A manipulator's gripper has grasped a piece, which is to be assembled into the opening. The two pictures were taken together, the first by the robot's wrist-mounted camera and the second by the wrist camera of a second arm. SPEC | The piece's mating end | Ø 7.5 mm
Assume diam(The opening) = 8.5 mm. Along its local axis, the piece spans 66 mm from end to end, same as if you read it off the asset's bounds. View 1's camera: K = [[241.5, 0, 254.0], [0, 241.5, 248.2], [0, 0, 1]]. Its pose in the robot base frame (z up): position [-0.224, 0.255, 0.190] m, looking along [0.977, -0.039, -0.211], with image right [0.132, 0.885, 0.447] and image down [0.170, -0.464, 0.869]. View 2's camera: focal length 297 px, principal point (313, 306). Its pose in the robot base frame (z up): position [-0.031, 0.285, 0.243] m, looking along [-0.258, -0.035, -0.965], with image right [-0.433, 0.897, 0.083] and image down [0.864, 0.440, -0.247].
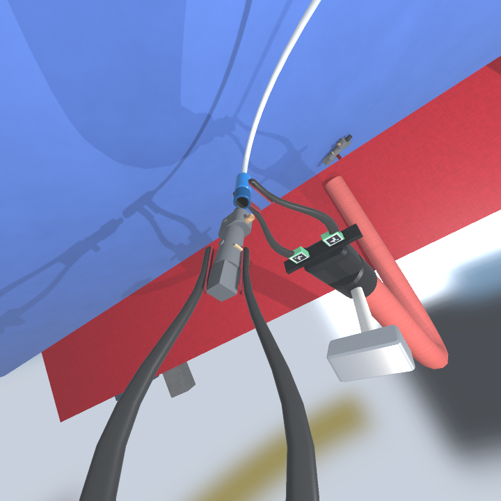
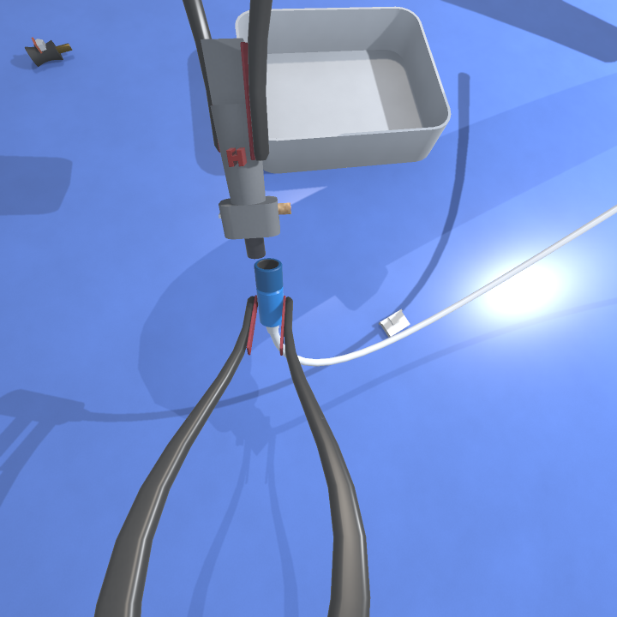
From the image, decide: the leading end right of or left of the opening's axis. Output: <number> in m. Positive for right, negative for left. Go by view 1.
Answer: -0.002

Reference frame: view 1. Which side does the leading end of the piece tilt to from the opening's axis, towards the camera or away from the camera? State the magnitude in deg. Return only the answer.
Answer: 0°

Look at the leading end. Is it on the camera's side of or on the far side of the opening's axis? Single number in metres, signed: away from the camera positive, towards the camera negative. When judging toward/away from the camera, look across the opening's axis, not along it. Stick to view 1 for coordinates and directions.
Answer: 0.004

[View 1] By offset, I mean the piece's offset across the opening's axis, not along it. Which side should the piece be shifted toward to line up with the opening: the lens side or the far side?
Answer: the lens side

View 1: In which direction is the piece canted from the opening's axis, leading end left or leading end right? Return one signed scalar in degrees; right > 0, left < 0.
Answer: 5
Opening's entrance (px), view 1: (242, 202)
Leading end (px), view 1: (239, 211)
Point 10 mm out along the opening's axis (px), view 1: (241, 211)
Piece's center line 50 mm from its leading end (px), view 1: (226, 268)
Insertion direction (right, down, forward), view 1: [0.00, -0.72, 0.69]
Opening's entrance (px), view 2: (268, 264)
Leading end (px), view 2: (256, 255)
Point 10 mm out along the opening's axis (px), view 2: (266, 242)
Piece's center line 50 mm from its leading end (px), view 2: (234, 107)
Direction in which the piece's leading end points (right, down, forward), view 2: [0.04, 0.84, 0.54]
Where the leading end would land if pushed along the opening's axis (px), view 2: (257, 266)
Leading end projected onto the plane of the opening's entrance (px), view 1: (239, 207)

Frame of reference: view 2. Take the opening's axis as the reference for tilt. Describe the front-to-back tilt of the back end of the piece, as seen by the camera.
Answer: Leaning away from the camera

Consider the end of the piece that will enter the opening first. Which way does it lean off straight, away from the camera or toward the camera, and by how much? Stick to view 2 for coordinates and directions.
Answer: Toward the camera, 5°

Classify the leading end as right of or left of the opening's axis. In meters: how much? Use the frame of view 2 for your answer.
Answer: Left, 0.004 m

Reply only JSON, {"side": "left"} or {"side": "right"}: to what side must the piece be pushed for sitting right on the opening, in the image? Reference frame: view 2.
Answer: {"side": "right"}
